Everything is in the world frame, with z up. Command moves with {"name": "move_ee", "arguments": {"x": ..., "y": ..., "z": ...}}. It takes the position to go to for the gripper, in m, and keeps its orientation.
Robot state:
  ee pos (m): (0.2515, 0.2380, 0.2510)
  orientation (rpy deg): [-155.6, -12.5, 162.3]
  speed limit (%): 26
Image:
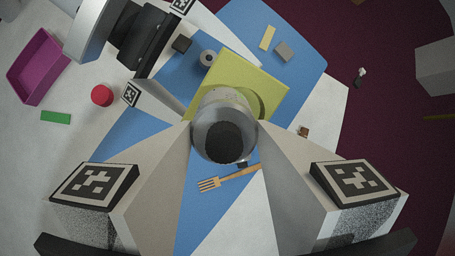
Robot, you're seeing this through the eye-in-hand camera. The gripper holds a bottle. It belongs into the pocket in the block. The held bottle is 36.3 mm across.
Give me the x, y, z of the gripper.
(0.2515, 0.2380, 0.2510)

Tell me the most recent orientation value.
[-155.6, -12.5, 162.3]

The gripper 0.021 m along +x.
{"name": "move_ee", "arguments": {"x": 0.2725, "y": 0.2380, "z": 0.2510}}
